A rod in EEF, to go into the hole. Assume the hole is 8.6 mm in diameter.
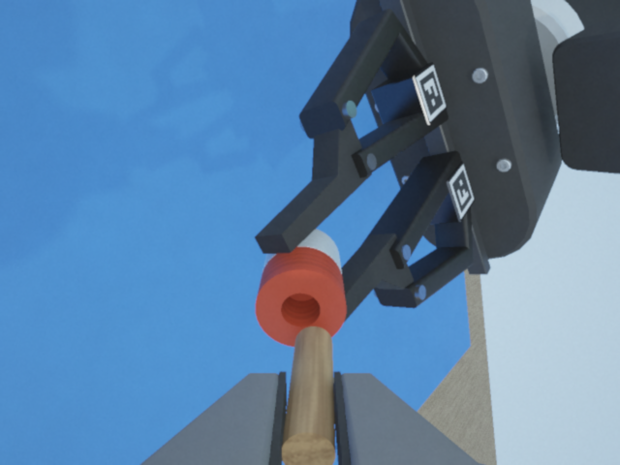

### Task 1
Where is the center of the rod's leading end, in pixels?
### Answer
(313, 343)

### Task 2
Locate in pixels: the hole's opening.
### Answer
(300, 310)

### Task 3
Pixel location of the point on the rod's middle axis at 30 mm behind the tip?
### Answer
(308, 451)

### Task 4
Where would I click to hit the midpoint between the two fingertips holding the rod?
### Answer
(310, 385)

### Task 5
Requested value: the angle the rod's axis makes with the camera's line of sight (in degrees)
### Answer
32°

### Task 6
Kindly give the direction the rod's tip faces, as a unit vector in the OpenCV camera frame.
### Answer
[0.04, -0.29, 0.96]

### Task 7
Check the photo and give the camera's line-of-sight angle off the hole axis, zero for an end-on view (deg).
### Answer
33°

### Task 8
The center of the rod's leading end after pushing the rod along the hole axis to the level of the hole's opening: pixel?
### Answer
(313, 336)

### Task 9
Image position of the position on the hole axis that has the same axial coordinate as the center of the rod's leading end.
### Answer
(300, 316)

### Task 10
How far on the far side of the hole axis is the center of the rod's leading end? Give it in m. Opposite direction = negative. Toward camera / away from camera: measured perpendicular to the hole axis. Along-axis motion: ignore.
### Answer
0.0068

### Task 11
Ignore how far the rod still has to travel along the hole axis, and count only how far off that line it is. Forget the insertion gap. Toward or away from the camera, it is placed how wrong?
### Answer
Too far away from the camera

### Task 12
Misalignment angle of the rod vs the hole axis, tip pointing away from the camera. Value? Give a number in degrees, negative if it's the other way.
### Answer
6

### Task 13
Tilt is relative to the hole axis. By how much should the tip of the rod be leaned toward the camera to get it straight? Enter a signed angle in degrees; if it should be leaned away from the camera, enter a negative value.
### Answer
6°

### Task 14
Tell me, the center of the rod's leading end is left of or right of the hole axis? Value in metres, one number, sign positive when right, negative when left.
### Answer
0.0030

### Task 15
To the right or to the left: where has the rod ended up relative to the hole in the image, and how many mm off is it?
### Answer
To the right, 3.0 mm

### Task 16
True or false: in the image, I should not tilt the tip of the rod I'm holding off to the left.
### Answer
False

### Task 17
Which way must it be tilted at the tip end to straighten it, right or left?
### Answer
left
